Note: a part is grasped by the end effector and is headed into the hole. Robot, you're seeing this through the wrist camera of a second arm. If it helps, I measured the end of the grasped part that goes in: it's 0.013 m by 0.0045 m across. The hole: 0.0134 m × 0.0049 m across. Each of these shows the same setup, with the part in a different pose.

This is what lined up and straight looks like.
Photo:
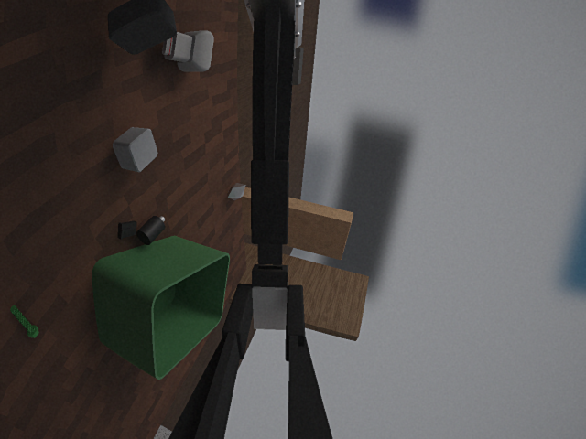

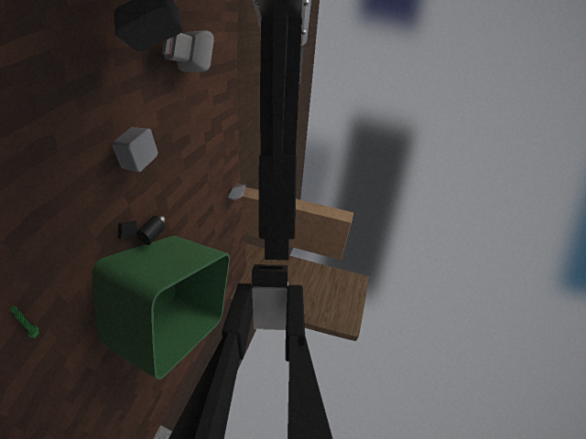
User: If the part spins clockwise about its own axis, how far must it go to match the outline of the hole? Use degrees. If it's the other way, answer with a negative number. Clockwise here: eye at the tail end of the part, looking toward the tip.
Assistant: -4
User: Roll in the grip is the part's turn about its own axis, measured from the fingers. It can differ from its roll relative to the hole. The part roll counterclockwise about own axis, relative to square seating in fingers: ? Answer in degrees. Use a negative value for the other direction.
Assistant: -3
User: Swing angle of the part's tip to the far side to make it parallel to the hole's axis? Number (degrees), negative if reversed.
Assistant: 6
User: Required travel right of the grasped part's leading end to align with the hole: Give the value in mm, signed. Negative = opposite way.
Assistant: -4
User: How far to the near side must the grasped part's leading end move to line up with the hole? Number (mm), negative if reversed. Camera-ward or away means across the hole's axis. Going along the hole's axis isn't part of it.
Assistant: -1
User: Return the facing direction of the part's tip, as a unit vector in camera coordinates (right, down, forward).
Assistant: [-0.01, 1.00, 0.07]

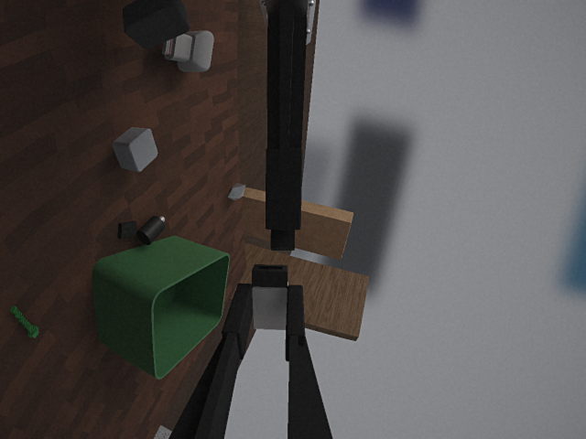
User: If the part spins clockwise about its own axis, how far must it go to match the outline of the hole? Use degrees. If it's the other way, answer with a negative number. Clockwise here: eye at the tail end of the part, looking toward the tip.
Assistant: 0
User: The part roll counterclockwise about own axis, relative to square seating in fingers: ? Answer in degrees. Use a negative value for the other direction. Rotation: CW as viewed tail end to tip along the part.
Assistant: 0
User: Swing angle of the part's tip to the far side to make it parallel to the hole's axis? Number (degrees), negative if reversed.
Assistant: 33
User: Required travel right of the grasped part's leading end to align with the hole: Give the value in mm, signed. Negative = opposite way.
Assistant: -7
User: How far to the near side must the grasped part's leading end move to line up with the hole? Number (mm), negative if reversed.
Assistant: -2
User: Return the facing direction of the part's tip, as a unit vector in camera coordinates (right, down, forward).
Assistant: [0.01, 0.92, -0.39]

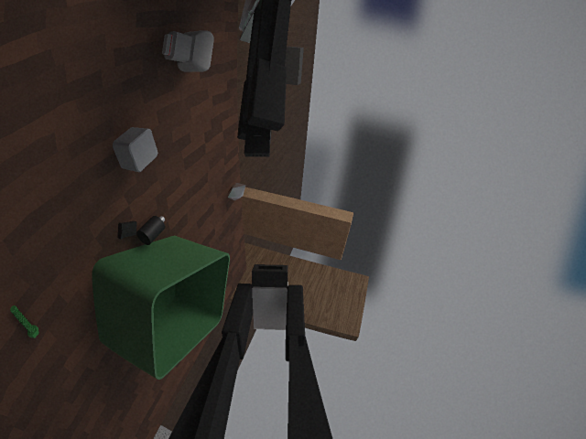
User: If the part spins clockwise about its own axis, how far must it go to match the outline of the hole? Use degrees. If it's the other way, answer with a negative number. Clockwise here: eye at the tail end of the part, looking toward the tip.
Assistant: 1
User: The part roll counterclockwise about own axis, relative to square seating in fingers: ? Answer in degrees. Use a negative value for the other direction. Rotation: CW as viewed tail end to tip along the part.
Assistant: -26
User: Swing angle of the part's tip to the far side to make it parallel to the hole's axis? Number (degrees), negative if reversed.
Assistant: 21
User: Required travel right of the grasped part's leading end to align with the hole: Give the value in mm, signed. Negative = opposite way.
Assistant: 7
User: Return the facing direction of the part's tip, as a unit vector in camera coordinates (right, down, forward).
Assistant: [-0.02, 0.98, -0.19]

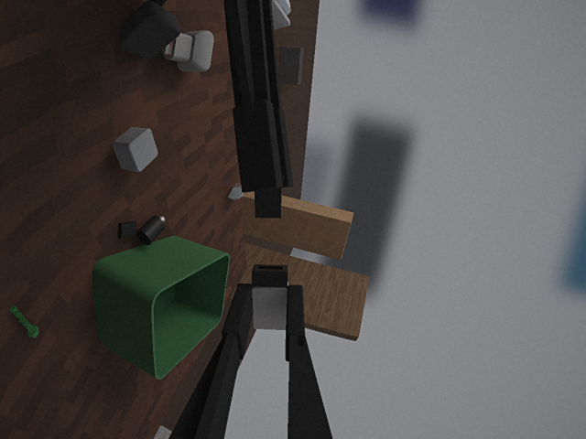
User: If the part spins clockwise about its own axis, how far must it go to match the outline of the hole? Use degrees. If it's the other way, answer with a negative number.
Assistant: -1
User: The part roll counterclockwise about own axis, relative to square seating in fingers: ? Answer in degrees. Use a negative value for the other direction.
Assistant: 17
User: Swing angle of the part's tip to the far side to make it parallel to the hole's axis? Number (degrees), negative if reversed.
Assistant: -3
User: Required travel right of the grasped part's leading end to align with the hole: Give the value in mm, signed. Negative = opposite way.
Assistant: 1
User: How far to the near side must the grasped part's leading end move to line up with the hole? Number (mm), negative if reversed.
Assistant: -7
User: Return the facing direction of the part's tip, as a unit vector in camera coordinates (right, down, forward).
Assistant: [-0.02, 0.97, 0.22]

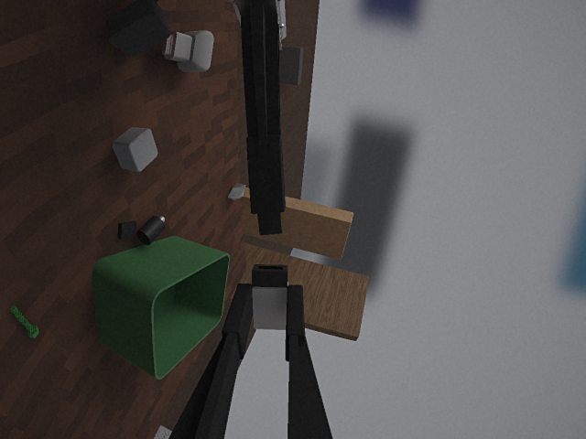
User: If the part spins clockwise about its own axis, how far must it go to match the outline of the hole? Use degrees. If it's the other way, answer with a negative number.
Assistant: 0
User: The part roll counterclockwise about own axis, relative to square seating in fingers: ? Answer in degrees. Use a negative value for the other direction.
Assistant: 0
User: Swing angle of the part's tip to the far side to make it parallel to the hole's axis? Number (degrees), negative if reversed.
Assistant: 1
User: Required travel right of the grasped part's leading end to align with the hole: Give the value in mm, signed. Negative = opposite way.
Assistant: -1
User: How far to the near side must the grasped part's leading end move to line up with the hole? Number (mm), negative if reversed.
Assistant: 13
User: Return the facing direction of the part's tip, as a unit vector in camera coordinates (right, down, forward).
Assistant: [0.09, 0.98, 0.17]
